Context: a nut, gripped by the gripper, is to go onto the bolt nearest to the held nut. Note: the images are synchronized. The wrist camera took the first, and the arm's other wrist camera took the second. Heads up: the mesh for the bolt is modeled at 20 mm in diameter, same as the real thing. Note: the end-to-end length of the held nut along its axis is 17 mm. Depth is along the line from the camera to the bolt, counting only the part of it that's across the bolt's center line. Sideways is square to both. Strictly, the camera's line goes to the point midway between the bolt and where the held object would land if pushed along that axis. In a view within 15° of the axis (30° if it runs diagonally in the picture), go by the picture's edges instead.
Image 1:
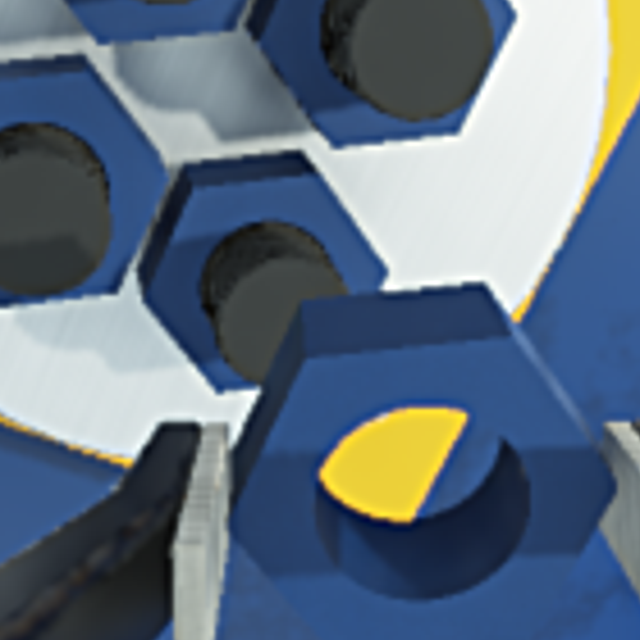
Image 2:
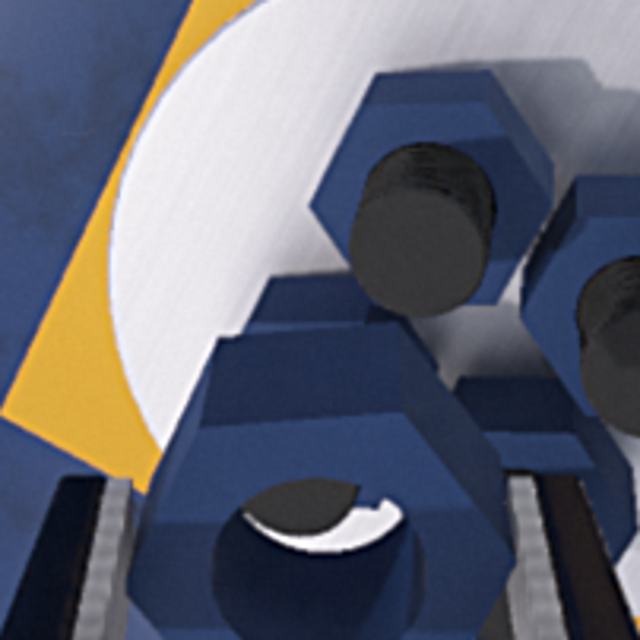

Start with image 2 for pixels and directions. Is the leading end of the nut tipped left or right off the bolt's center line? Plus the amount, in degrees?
left, 8.2 degrees

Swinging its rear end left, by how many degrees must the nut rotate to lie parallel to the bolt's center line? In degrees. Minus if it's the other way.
8.2

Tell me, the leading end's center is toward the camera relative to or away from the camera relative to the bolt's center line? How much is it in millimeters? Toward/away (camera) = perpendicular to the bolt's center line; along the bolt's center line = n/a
away, 4.9 mm

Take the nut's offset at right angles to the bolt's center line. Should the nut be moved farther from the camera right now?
No

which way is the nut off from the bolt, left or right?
left

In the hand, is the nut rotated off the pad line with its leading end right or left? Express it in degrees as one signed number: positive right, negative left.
1.6
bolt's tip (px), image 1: [286, 326]
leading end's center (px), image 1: [405, 433]
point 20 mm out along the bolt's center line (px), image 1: [312, 380]
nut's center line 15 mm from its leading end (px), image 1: [420, 497]
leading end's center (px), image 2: [323, 466]
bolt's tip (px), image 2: [417, 254]
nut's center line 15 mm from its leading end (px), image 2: [319, 561]
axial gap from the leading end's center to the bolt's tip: 45.2 mm
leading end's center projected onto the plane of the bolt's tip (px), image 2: [378, 277]
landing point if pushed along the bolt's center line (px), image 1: [325, 297]

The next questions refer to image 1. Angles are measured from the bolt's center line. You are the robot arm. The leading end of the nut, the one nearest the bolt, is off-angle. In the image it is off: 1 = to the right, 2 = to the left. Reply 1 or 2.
1

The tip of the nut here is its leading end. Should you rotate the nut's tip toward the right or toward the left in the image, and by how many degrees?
Toward the left, 7.2°
